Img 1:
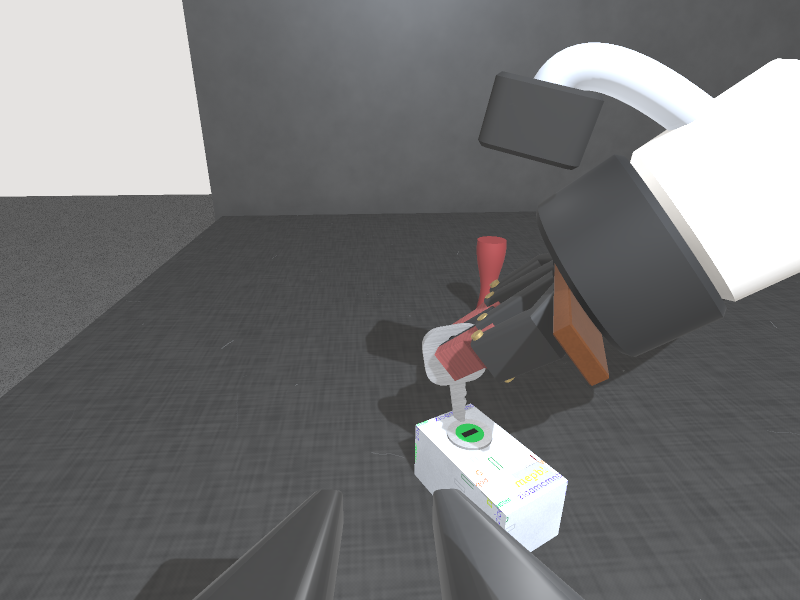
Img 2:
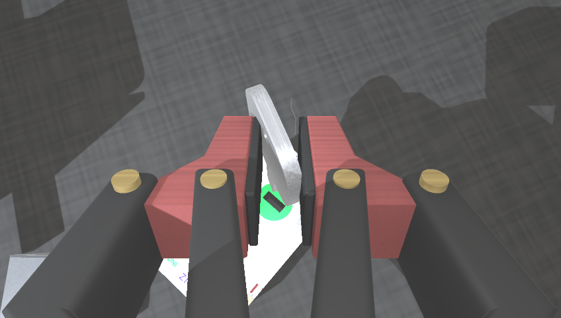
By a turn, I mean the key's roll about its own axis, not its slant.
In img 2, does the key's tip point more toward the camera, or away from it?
away

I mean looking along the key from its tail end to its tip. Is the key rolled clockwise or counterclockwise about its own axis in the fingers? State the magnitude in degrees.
counterclockwise, 22 deg

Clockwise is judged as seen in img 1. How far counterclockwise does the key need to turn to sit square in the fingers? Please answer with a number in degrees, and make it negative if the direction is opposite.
-22

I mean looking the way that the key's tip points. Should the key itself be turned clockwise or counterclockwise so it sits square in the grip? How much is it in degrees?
clockwise, 22 deg
